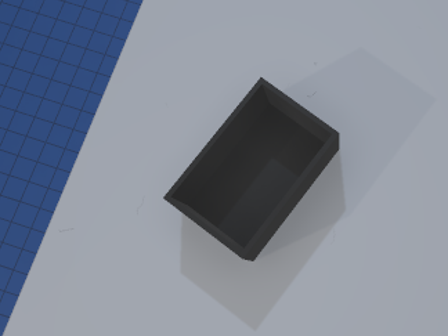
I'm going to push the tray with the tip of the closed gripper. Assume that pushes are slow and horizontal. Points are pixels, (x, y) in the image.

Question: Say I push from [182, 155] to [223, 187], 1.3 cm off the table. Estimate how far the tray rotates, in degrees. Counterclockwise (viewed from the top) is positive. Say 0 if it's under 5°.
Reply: 26
